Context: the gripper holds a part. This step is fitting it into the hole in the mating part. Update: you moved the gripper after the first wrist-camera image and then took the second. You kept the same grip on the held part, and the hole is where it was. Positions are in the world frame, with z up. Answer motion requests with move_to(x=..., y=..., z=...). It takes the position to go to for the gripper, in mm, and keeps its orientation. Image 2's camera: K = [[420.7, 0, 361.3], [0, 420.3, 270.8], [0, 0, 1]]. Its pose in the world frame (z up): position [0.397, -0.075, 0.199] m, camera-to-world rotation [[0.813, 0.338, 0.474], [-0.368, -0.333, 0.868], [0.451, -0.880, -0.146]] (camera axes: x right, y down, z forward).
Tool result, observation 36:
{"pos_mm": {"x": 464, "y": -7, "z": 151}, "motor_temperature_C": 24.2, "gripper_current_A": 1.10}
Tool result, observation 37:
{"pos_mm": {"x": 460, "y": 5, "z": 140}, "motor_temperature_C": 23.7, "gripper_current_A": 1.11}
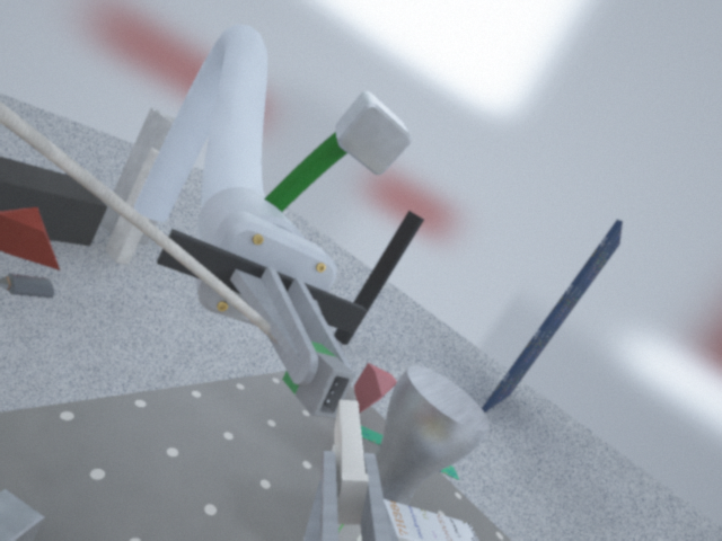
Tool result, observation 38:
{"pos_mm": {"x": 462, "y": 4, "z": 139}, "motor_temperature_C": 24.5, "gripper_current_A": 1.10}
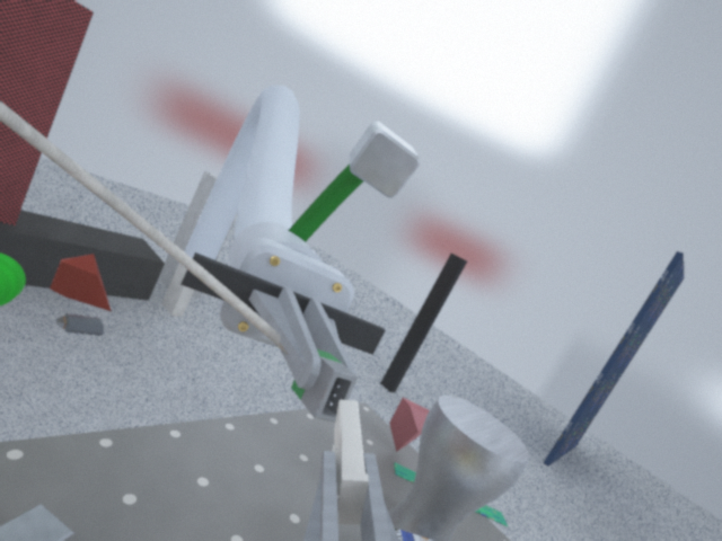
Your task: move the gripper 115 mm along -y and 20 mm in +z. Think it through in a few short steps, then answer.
Now at {"x": 462, "y": 4, "z": 139}
Move by {"x": 0, "y": -115, "z": 20}
x: 462 + 0 = 462
y: 4 - 115 = -111
z: 139 + 20 = 159
Final answer: move_to(x=462, y=-111, z=159)
